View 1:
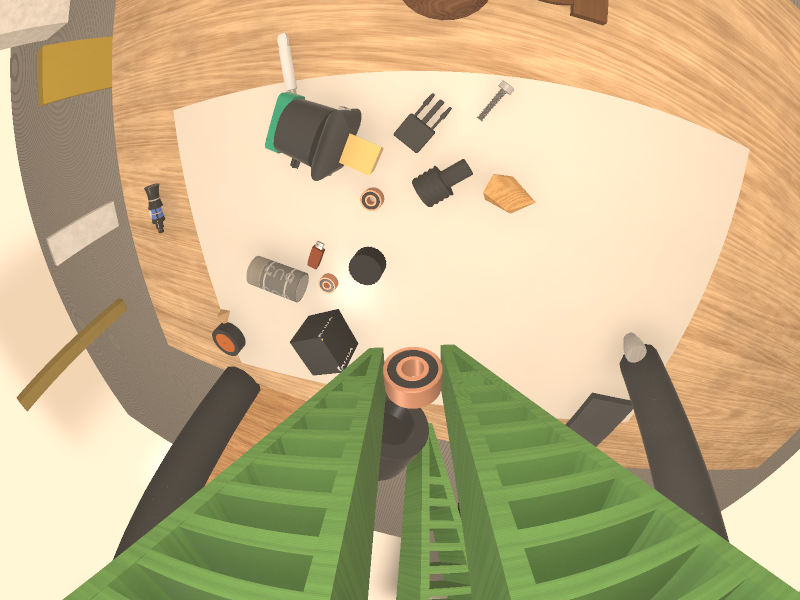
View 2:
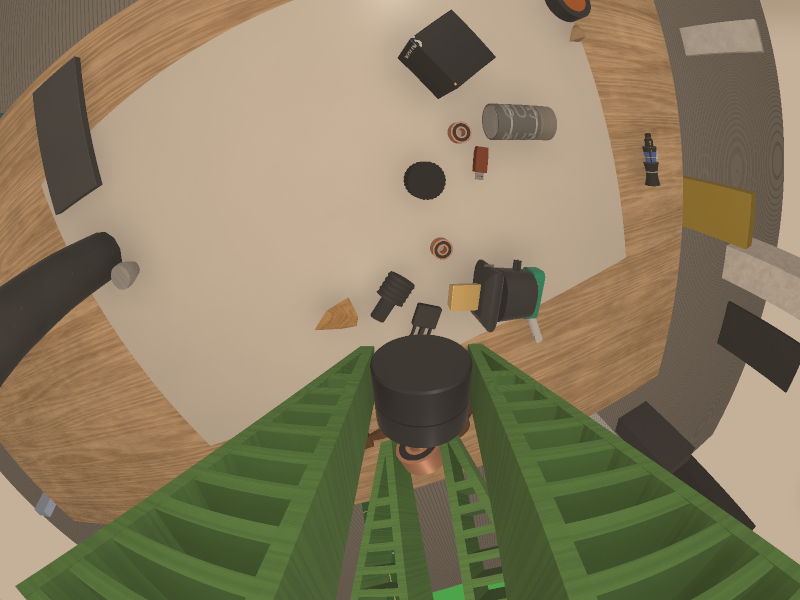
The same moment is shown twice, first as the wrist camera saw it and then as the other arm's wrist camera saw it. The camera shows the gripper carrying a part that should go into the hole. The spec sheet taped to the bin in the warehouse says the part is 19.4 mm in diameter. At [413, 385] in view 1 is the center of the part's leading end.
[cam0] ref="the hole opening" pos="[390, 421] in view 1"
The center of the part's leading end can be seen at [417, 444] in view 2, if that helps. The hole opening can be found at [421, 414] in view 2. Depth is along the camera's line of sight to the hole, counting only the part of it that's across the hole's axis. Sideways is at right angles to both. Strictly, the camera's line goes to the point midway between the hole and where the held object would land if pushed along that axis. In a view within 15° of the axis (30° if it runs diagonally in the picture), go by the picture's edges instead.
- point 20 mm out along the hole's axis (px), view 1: [408, 393]
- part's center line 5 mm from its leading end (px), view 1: [412, 376]
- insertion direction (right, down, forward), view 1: [-0.32, 0.75, 0.59]
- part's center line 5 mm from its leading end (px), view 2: [422, 451]
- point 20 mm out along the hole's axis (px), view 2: [422, 449]
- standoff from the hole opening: 20.6 mm
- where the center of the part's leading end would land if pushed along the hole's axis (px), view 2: [417, 407]
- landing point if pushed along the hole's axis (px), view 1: [394, 415]
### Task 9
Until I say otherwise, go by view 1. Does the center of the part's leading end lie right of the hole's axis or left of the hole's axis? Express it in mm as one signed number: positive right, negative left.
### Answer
0.1
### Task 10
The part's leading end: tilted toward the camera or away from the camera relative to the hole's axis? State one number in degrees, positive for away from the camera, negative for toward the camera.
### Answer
10
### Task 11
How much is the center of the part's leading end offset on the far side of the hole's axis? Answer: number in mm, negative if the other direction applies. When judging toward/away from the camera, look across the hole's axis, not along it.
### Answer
3.9
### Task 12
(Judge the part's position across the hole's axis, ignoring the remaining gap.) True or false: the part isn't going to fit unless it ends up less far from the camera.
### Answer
True
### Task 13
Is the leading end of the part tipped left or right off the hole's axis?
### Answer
right
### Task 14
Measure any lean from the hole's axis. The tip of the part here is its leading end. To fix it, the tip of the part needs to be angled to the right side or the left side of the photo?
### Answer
It needs to be angled to the left side.
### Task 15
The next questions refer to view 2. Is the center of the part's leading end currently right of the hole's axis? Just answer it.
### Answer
no
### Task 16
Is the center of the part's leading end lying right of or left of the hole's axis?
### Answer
left
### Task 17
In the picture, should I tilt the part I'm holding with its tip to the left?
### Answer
No
